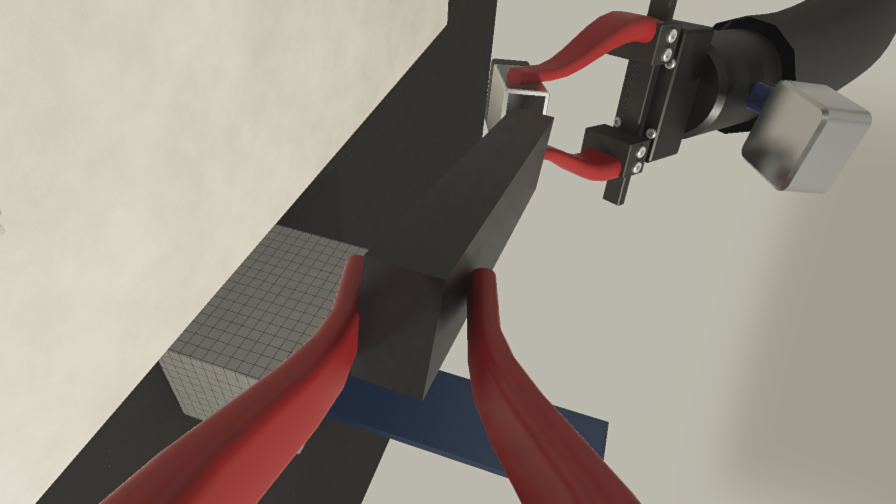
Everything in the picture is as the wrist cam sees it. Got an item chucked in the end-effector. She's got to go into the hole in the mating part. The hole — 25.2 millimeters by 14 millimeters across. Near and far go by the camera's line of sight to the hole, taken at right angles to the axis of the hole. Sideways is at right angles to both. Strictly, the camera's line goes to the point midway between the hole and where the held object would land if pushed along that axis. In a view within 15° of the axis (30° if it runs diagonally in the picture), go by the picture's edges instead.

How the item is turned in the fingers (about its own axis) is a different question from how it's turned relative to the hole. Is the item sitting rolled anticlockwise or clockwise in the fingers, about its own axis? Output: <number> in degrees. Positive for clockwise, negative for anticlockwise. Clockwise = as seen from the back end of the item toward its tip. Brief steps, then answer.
Across its tip, its midline runs from (505, 143) to (545, 154)
Square in the fingers, that would run from (505, 144) to (545, 152)
So it's rolled about 3° clockwise
=> 3
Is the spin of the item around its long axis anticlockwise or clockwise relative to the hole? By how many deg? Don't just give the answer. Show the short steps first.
Across its tip, its midline runs from (505, 143) to (545, 154)
Matched to the hole, that would run from (505, 145) to (545, 152)
So it's rolled about 4° clockwise
=> clockwise, 4°
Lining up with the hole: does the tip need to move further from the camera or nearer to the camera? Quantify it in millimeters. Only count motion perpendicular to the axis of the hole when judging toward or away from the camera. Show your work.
Tip at (525, 148), hole at (522, 127)
Gap along the axis ≈ 31.9 mm
Pushed straight in, it lands at (513, 119)
Its miss has a component of 11.1 px nearer to the camera
Scale that way ≈ 2.52 px/mm
Offset = 11.1 / 2.52 = 4.4 mm
=> further, 4.4 mm
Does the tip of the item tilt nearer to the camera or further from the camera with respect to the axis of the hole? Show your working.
Tip at (525, 148)
50 mm back along its center line: (487, 200)
If it were straight, that would be at (552, 216)
The difference has a component of 34.8 px nearer to the camera
At about 3.49 px/mm, that's 34.8 / 3.49 = 10.0 mm
Its back end leans asin(10.0 / 50) = 12° that way, so its tip points further from the camera
=> further
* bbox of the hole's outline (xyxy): [499, 93, 545, 160]
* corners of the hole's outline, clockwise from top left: (508, 93), (545, 96), (534, 160), (499, 157)
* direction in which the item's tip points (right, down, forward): [0.30, -0.42, 0.86]
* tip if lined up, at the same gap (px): (535, 157)
